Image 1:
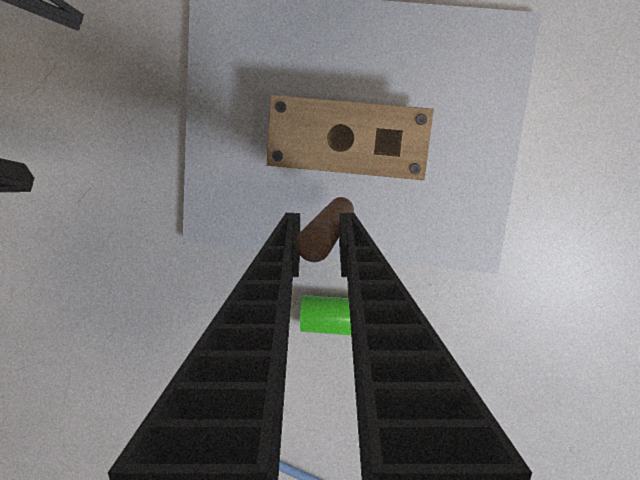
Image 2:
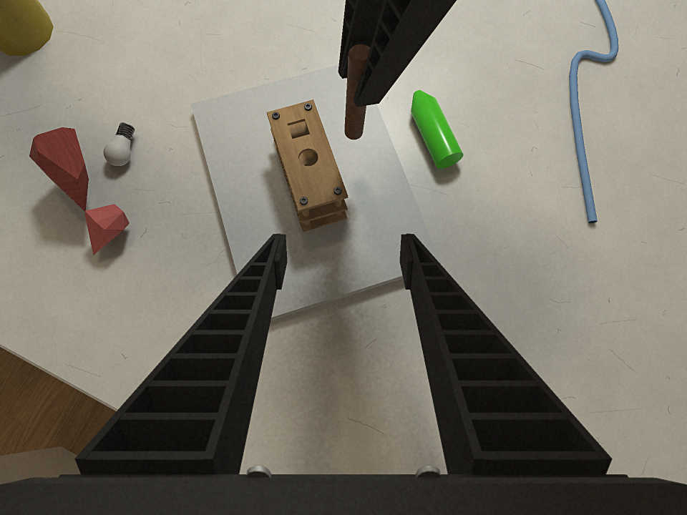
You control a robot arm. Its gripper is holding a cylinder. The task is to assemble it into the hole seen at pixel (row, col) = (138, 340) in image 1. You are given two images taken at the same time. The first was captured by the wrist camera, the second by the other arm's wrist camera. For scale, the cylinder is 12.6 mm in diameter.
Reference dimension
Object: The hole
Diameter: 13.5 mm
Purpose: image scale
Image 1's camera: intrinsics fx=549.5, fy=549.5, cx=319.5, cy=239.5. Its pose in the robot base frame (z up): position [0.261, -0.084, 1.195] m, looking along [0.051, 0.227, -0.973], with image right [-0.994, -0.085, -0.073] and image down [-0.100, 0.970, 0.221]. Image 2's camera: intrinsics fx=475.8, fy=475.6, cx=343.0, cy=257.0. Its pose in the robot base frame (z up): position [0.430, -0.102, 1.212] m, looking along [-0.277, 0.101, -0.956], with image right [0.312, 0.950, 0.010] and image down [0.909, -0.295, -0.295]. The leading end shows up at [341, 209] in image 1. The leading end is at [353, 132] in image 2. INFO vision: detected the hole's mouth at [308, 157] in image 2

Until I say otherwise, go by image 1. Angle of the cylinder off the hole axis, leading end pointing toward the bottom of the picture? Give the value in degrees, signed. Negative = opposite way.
1
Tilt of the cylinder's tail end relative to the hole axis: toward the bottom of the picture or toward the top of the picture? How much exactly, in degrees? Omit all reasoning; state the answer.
1° up
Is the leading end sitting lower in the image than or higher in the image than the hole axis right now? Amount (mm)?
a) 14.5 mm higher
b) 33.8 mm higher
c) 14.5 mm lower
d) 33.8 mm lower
d
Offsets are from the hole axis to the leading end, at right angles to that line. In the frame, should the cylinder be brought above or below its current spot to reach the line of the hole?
Above
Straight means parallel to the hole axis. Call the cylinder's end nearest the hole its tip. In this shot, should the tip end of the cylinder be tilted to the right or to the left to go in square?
It should be tilted to the left.
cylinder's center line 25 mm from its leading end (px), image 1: [335, 217]
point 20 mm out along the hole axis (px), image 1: [338, 139]
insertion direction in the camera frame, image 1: [0.07, -0.22, 0.97]
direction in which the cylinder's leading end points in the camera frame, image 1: [0.15, -0.20, 0.97]
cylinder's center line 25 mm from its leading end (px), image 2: [355, 113]
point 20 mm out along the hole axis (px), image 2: [306, 141]
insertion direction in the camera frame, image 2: [-0.01, 0.29, 0.96]
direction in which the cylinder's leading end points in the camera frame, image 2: [-0.02, 0.21, 0.98]
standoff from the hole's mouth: 8.4 mm
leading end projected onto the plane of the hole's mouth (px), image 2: [353, 139]
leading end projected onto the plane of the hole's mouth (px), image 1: [342, 206]
